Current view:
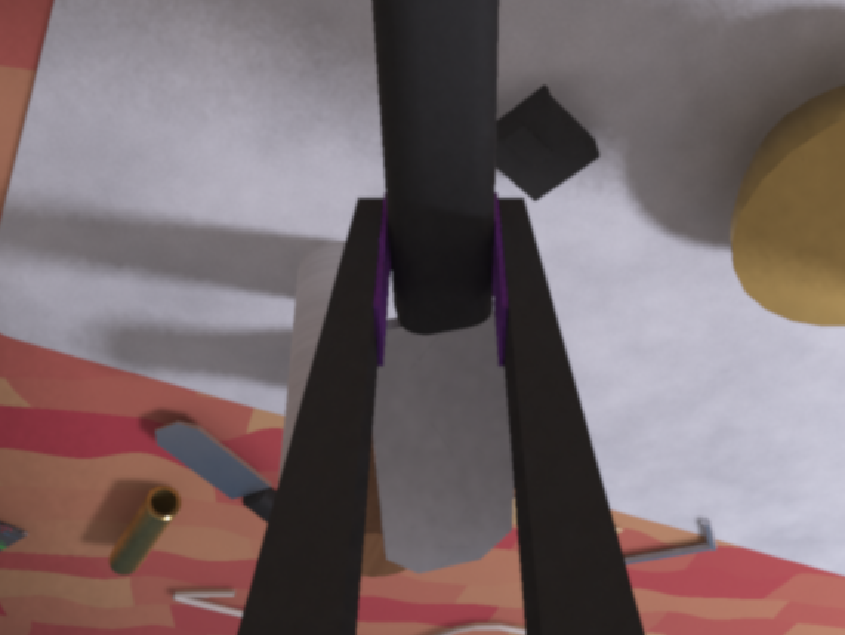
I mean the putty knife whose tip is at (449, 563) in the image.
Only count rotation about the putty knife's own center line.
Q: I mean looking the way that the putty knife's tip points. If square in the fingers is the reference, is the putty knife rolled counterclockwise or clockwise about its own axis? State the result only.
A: counterclockwise
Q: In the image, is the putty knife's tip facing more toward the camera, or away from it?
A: away
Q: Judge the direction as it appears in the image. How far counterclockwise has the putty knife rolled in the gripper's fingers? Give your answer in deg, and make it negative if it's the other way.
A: 13
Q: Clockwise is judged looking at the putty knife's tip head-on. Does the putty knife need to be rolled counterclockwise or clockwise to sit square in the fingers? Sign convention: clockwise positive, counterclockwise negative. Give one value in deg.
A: -13
